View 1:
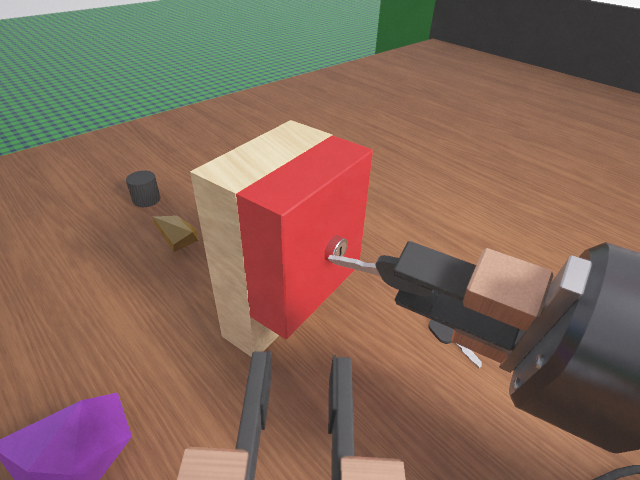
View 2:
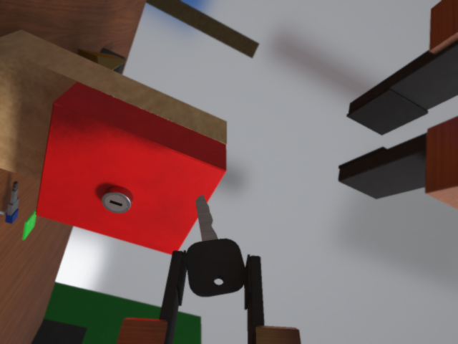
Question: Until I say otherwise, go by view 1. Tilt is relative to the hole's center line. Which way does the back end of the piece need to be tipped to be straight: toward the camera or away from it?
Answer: The back end needs to be tipped away from the camera.

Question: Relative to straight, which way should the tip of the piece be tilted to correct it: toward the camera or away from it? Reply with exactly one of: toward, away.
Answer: toward

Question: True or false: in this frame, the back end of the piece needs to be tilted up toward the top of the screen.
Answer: False

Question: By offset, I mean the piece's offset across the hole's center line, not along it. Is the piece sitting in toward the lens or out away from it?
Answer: in

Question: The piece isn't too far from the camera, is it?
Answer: No, it isn't.

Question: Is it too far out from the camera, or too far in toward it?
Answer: Too far in toward the camera, 58.9 mm.

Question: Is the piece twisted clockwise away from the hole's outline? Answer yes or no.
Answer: No
